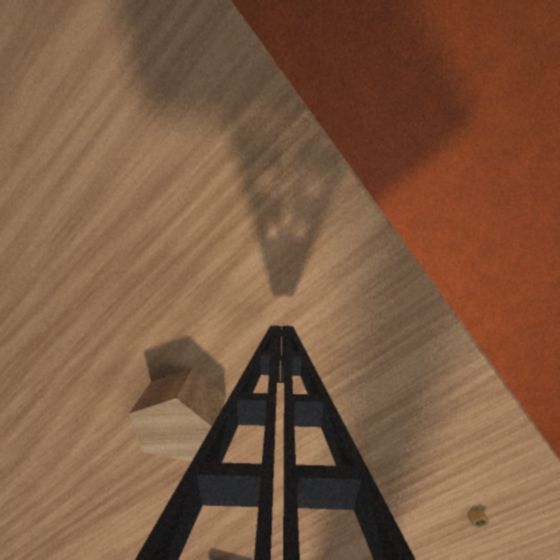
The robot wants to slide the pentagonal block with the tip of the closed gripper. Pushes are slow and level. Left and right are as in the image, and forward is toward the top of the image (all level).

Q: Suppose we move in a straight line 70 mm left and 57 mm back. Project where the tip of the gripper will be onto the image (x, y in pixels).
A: (173, 409)

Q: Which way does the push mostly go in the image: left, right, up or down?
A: left

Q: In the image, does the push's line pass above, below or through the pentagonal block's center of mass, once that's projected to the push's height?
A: Above it

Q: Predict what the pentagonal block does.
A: It slides, and turns counterclockwise by about 25° (seen from above).

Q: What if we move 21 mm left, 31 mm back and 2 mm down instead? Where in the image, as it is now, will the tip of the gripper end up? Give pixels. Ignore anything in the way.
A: (247, 376)

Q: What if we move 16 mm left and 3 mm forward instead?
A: (252, 328)

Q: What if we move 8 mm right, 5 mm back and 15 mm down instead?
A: (294, 327)

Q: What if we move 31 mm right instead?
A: (336, 334)

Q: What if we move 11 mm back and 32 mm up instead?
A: (280, 391)

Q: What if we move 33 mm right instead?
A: (339, 334)
